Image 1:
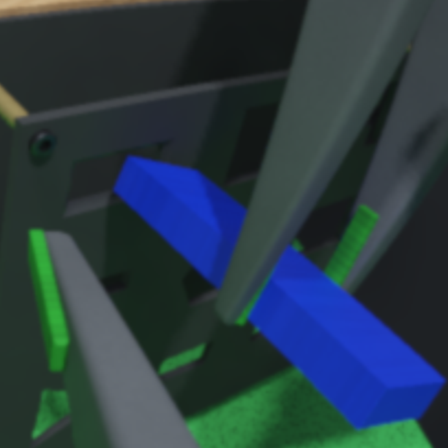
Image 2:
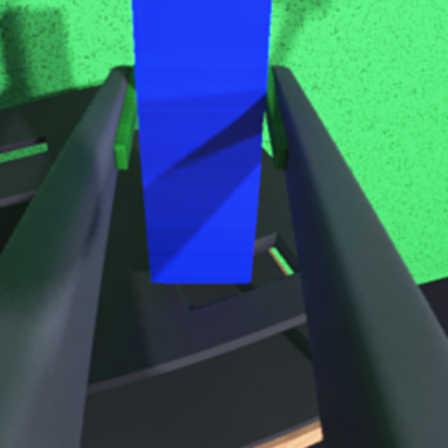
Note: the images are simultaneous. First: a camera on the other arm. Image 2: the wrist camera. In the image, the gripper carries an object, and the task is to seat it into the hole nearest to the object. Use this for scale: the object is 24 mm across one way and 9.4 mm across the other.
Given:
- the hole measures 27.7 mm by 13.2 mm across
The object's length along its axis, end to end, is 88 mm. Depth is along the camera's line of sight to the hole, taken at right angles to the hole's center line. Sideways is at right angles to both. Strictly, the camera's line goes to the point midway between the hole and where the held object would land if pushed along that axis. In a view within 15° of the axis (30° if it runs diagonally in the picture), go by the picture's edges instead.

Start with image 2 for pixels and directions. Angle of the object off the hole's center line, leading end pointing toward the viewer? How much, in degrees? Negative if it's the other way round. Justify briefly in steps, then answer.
If it were straight, the object would be seen about 47° from end-on
It's seen about 41° from end-on
Its tail end leans 47 - 41 = 6° toward the viewer, so its leading end points away from the viewer
Answer: -6
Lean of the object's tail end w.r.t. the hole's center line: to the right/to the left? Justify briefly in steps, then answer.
Leading end at [200, 269]
50 mm back along its center line: [201, 98]
If it were straight, that would be at [168, 89]
The difference has a component of 31.2 px to the right
At about 5.01 px/mm, that's 31.2 / 5.01 = 6.2 mm
Its tail end leans asin(6.2 / 50) = 7° that way, so its leading end points to the left
Answer: right
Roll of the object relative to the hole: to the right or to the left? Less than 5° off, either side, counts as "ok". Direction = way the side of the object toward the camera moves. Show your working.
Across its leading end, its midline runs from [152, 268] to [248, 268]
Matched to the hole, that would run from [154, 280] to [245, 257]
So it's rolled about 19° to the left
Answer: left
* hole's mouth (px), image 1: [120, 177]
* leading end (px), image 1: [156, 180]
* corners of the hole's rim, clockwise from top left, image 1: [78, 166], [167, 146], [156, 187], [70, 209]
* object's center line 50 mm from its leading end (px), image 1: [282, 289]
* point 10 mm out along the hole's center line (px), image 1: [143, 199]
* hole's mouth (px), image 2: [235, 270]
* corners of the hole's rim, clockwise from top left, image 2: [177, 271], [273, 238], [295, 267], [192, 304]
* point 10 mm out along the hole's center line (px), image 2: [231, 241]
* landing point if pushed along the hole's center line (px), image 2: [203, 280]
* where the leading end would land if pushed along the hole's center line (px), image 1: [147, 171]
